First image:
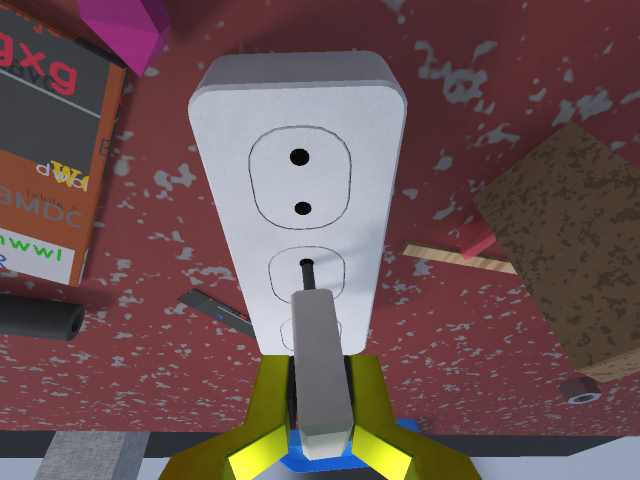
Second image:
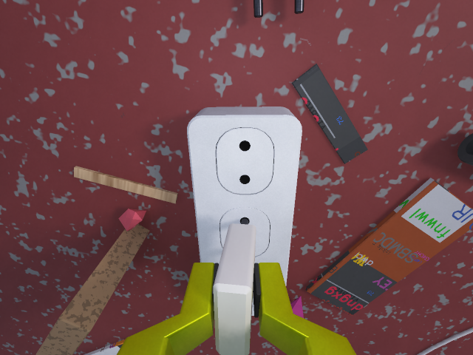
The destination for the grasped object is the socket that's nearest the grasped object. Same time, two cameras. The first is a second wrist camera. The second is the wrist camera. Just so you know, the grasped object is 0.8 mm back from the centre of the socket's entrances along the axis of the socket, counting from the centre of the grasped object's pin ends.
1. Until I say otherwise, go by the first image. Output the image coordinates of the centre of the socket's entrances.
[307, 278]
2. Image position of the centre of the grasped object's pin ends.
[307, 280]
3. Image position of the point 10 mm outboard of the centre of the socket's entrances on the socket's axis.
[308, 298]
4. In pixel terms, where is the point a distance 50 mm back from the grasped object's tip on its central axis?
[322, 414]
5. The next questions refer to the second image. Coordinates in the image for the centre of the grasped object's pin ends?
[244, 234]
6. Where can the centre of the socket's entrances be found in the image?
[244, 234]
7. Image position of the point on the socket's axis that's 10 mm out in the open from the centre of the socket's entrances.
[244, 245]
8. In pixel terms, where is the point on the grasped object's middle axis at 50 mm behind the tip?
[234, 306]
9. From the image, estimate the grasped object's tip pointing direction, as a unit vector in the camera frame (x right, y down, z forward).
[0.12, -0.38, 0.92]
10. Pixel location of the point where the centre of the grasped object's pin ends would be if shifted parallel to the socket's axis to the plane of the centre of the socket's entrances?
[244, 233]
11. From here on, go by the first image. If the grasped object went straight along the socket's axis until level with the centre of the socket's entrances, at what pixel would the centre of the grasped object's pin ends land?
[307, 278]
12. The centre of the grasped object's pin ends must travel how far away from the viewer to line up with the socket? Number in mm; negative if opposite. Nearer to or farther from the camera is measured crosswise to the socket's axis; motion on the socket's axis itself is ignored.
-0.2
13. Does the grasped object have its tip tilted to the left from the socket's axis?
Yes
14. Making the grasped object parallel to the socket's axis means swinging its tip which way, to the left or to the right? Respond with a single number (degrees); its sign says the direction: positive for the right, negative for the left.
4
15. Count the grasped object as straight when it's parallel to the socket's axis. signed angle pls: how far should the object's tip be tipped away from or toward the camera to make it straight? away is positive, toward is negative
+3°
